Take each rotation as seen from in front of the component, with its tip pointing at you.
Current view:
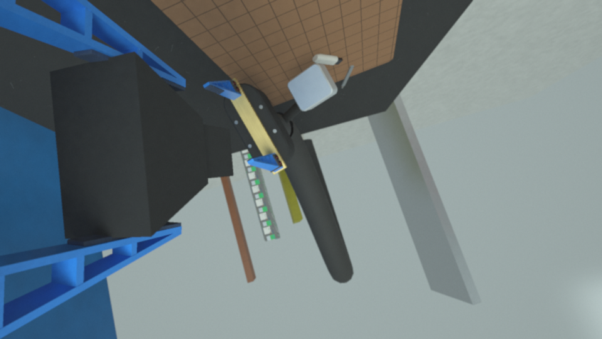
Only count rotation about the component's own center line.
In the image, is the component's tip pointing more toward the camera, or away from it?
Away
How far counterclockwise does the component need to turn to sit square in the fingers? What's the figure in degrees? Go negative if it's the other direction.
5
